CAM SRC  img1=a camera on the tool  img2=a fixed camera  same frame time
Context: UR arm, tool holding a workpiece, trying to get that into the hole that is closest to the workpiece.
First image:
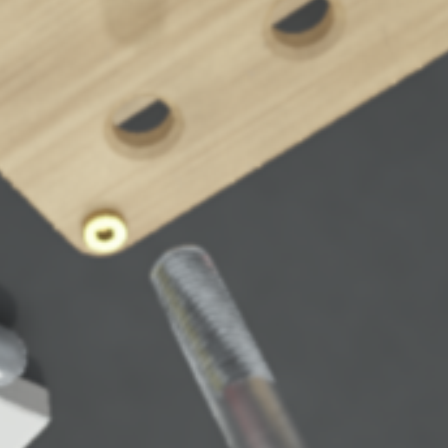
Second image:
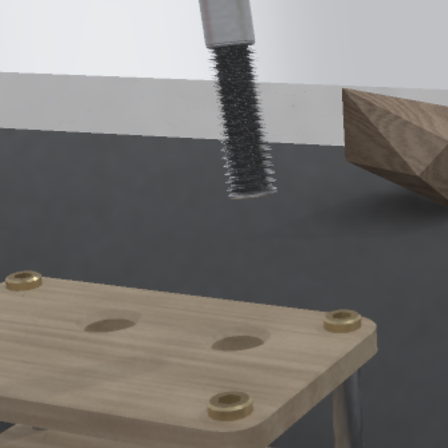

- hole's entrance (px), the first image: [144, 127]
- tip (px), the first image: [180, 269]
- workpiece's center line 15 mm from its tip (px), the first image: [219, 348]
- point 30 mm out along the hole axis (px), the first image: [173, 274]
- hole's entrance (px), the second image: [237, 338]
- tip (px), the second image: [253, 195]
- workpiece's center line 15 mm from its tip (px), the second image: [239, 101]
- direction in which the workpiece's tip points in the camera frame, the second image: [0.11, 0.98, 0.18]
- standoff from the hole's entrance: 22.7 mm
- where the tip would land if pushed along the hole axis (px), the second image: [263, 327]
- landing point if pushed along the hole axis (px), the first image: [157, 160]

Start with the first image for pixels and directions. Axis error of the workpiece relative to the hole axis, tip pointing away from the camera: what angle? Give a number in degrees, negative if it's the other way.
-2

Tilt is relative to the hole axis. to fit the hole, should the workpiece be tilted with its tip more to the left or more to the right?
right

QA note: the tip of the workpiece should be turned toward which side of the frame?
Right

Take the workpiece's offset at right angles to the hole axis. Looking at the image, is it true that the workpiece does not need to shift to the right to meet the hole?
Yes

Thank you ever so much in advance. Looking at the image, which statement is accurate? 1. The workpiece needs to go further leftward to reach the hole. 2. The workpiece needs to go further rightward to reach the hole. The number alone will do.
1

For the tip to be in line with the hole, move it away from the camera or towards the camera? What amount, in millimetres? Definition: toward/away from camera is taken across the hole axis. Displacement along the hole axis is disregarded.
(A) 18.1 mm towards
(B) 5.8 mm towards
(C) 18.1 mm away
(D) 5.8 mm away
B

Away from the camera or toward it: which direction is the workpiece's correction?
Toward the camera.
